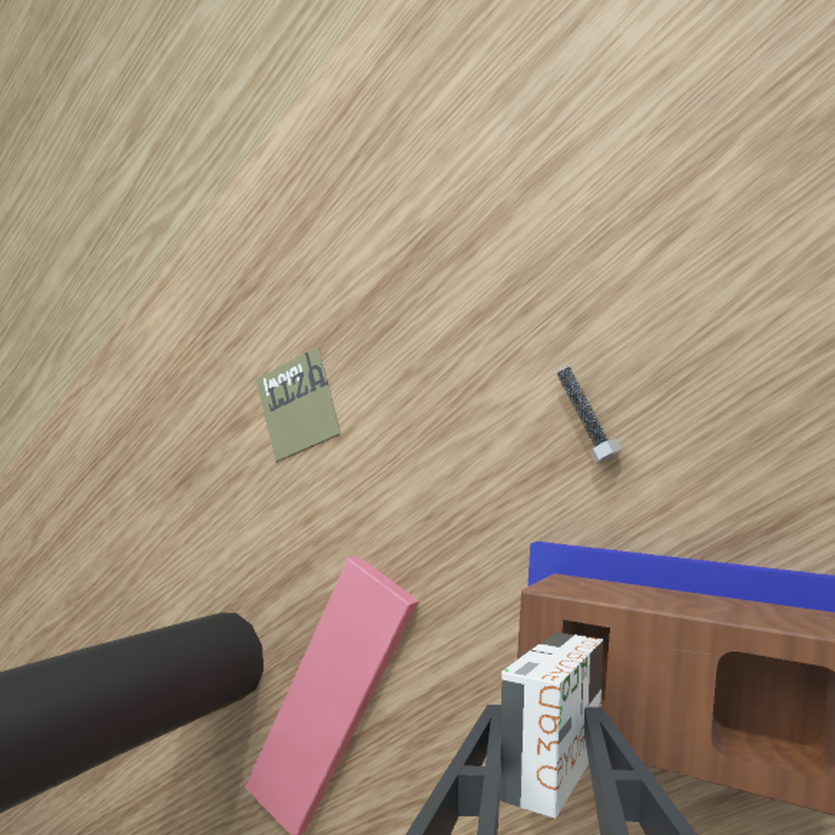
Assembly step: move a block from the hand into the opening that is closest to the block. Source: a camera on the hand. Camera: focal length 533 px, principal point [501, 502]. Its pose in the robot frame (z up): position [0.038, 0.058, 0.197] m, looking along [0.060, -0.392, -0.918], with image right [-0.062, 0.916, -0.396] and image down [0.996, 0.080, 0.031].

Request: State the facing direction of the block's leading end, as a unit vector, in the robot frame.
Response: [0.00, 0.04, -1.00]
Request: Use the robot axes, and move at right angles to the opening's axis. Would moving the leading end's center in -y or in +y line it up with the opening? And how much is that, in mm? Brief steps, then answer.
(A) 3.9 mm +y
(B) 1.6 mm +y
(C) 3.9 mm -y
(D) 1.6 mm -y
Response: Move right ≈ -1.6 mm, along [-0.07, 1.00, 0.00]
Move down in the image ≈ -0.1 mm, along [1.00, 0.07, 0.00]
y: -1.6 × 1.0 + -0.1 × 0.07 = -1.6 mm
Final answer: D
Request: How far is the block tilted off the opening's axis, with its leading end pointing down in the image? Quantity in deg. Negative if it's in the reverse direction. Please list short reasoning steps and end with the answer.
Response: Leading end at [577, 687]
30 mm back along its center line: [537, 732]
If it were straight, that would be at [542, 734]
The difference has a component of 0.5 px up in the image
At about 4.36 px/mm, that's 0.5 / 4.36 = 0.1 mm
Its rear end leans asin(0.1 / 30) = 0° that way
Final answer: 0
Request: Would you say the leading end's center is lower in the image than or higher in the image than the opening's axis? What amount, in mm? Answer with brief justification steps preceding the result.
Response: Leading end at [577, 687], opening at [582, 673]
Gap along the axis ≈ 11.7 mm
Pushed straight in, it lands at [587, 674]
Its miss has a component of 0.3 px down in the image
Scale that way ≈ 3.32 px/mm
Offset = 0.3 / 3.32 = 0.1 mm
Final answer: lower, 0.1 mm
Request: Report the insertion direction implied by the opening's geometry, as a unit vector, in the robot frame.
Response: [0.00, 0.00, -1.00]
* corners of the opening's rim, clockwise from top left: [563, 619], [610, 627], [602, 727], [556, 716]
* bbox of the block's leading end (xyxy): [552, 631, 603, 745]
